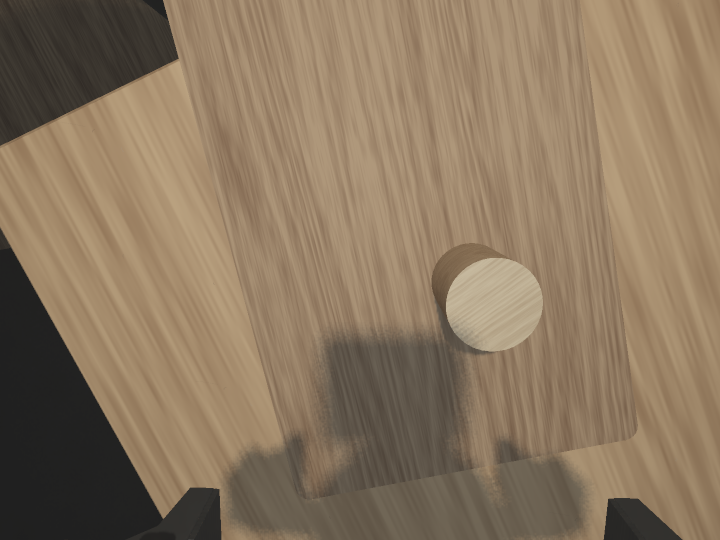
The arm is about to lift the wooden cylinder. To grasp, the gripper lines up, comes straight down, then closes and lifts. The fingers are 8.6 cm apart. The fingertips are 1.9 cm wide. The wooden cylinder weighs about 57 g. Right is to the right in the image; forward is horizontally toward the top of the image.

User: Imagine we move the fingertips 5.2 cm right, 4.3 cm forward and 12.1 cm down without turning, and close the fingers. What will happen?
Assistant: The fingers miss it, and close on air.
